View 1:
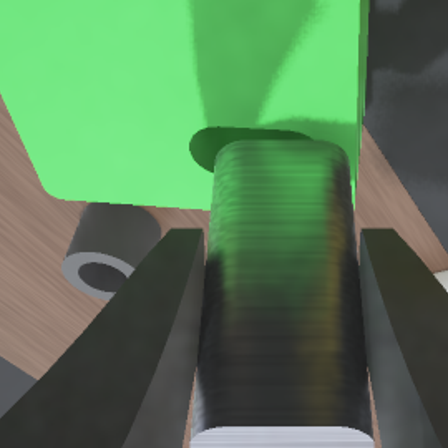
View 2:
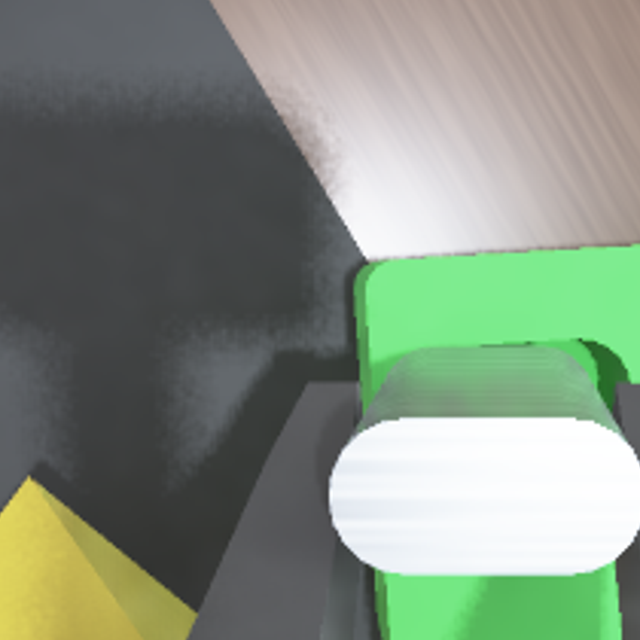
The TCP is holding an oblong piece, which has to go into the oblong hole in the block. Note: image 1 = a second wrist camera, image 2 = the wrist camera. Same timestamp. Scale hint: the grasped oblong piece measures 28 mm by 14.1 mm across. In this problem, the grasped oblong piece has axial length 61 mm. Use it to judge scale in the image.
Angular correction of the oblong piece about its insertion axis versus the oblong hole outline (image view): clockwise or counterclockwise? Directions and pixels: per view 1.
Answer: counterclockwise

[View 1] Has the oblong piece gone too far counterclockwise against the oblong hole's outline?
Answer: No

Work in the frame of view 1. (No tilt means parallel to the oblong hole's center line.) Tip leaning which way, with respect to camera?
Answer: Away from the camera.

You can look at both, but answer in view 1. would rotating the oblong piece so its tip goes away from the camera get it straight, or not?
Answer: no

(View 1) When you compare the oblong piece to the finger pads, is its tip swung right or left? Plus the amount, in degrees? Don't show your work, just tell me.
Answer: 0.0°

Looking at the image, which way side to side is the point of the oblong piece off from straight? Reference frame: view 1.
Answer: Left

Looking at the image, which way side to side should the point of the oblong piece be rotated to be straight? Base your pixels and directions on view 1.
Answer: Right

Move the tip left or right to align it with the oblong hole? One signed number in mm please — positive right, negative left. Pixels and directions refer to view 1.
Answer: -5.7

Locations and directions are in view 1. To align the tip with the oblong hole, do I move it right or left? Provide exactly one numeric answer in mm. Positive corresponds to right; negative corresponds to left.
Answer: -5.7
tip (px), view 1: (282, 165)
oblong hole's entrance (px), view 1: (256, 154)
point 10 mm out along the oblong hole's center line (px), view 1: (248, 189)
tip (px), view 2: (487, 398)
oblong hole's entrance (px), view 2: (527, 397)
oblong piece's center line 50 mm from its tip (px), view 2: (487, 472)
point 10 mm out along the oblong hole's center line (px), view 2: (541, 404)
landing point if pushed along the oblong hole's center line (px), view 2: (485, 397)
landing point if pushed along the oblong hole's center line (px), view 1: (283, 157)
